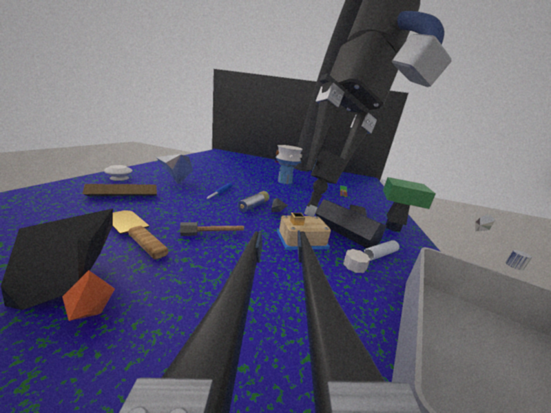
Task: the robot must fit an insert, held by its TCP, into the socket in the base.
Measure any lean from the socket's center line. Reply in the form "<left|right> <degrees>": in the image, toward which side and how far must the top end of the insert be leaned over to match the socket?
left 11

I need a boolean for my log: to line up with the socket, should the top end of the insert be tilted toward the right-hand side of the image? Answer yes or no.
no

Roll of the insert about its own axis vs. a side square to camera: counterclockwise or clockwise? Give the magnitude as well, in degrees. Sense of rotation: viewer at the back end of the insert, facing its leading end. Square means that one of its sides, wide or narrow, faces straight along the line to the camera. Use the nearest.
Can't tell exactly from this view: probably between 22° clockwise and 38° counterclockwise. I'd look again from closer, or from another side.

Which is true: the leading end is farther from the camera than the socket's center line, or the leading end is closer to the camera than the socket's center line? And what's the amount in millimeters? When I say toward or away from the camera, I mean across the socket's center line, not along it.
Unclear from this view: probably between 9.0 mm closer and 4.0 mm farther. I'd look again from closer, or from another side.

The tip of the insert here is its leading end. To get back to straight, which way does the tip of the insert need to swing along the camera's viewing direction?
Away from the camera

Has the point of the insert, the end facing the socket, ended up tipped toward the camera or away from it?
Toward the camera

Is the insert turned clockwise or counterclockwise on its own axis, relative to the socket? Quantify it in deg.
Hard to tell from this view: somewhere between 46° clockwise and 14° counterclockwise. A closer look or another angle would help.

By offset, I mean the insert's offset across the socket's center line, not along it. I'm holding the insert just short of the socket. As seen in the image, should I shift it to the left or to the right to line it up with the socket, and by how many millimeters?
To the left, 12.0 mm

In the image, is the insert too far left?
No

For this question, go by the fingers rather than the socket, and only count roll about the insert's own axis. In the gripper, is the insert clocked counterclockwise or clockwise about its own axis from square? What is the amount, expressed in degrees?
Hard to tell from this view: somewhere between 43° clockwise and 17° counterclockwise. I'd look again from closer, or from another side.

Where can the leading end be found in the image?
(308, 215)

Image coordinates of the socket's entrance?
(298, 214)

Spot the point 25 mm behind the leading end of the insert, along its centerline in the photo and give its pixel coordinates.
(316, 195)

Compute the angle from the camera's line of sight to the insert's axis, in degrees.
87

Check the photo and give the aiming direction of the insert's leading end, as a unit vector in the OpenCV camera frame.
[-0.36, 0.93, 0.08]

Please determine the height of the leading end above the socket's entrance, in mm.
2.4

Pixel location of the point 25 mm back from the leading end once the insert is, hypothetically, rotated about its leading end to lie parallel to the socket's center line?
(312, 195)

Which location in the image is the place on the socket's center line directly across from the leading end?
(298, 213)

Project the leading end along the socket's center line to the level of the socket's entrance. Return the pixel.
(308, 217)
